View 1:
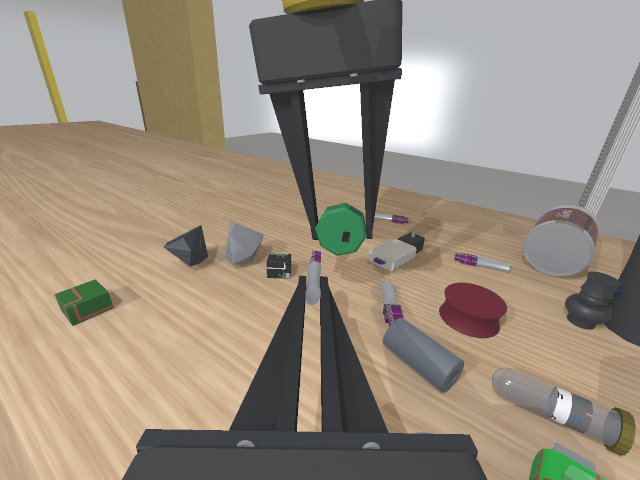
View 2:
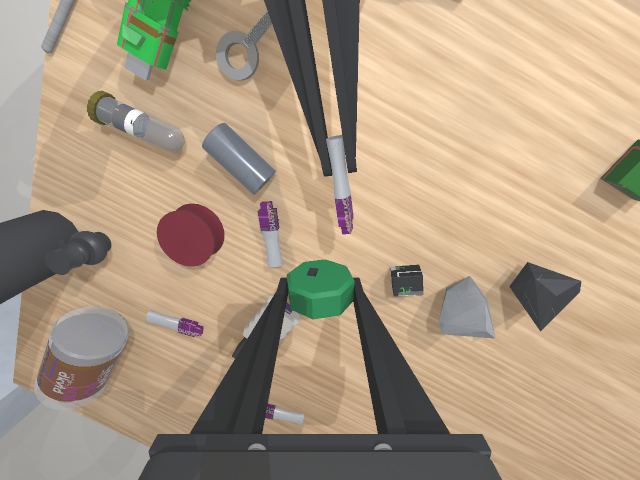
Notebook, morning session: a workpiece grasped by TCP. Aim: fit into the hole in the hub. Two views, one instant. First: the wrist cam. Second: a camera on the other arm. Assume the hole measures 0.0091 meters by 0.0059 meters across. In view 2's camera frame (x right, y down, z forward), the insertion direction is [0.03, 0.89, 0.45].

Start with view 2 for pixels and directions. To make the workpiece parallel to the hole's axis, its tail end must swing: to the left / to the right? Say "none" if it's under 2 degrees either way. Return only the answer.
Right
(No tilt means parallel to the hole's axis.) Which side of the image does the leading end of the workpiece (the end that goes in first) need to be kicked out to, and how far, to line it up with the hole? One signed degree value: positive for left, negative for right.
8°
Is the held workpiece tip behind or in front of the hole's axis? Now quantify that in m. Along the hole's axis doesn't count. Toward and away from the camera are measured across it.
0.0059 m behind
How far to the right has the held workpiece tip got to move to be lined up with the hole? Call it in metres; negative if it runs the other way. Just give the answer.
-0.0216
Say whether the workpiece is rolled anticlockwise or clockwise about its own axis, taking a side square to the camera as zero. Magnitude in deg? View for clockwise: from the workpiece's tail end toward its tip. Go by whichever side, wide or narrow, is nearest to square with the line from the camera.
Can't tell exactly from this view: somewhere between 24 degrees clockwise and 8 degrees anticlockwise. A closer look or another angle would help.
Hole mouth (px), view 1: [346, 237]
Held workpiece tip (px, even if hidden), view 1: [315, 256]
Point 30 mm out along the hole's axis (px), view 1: [343, 251]
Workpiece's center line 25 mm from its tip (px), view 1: [314, 271]
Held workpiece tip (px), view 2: [347, 231]
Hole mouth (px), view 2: [312, 271]
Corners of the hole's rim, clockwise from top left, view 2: [309, 267], [318, 268], [315, 276], [306, 275]
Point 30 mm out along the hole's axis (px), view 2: [310, 227]
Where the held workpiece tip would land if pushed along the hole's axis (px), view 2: [347, 266]
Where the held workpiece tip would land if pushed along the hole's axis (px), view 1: [320, 244]
